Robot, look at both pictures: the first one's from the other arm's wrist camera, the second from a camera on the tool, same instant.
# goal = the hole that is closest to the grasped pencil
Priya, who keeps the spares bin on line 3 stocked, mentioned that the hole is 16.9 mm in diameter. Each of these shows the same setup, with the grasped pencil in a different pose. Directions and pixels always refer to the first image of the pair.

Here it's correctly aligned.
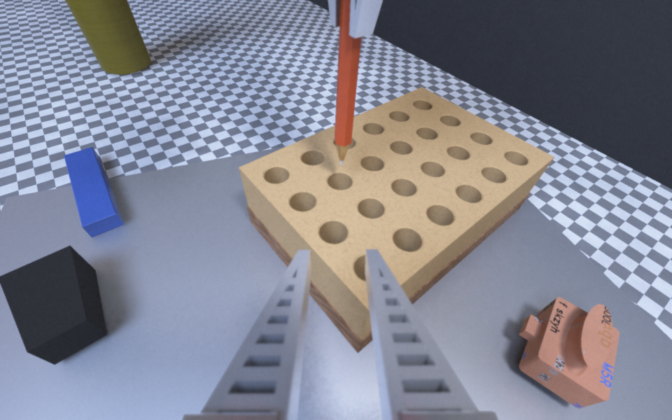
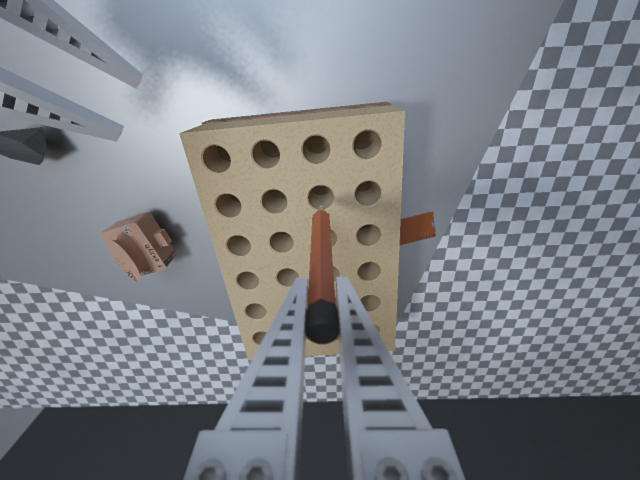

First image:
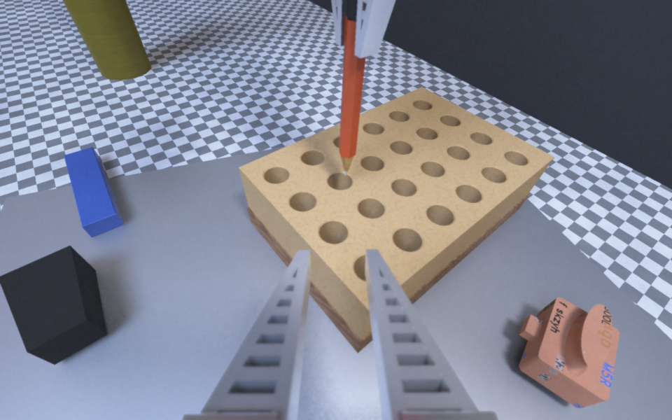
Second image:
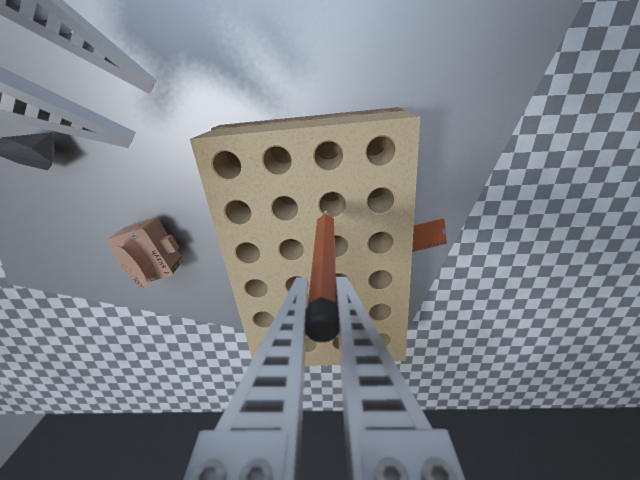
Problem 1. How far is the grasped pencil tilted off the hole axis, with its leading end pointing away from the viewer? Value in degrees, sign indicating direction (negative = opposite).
2
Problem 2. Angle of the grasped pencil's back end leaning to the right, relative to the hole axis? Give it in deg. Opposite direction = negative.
-1
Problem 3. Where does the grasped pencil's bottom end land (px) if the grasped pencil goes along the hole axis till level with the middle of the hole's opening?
[344, 183]

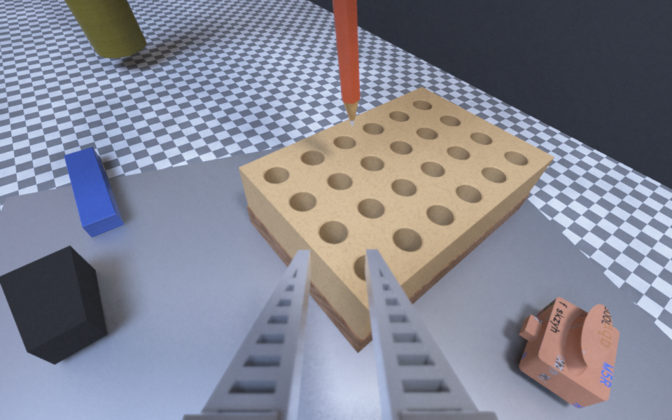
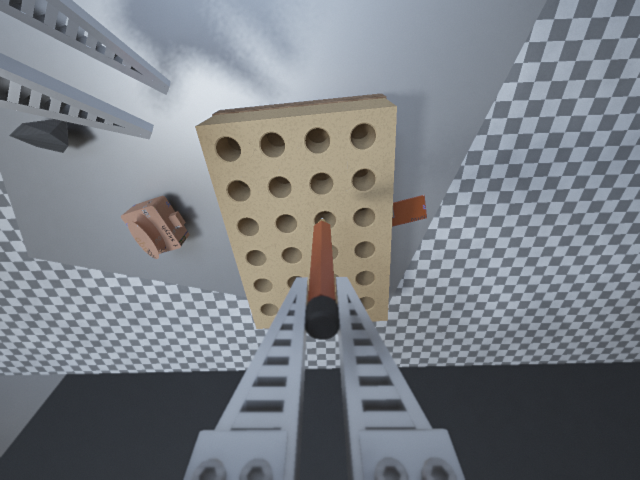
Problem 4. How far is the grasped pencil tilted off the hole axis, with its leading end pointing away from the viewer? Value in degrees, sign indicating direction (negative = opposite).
7
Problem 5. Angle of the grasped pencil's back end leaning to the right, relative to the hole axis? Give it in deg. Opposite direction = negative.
-7
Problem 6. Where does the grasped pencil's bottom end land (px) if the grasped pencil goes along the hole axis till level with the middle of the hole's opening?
[347, 176]
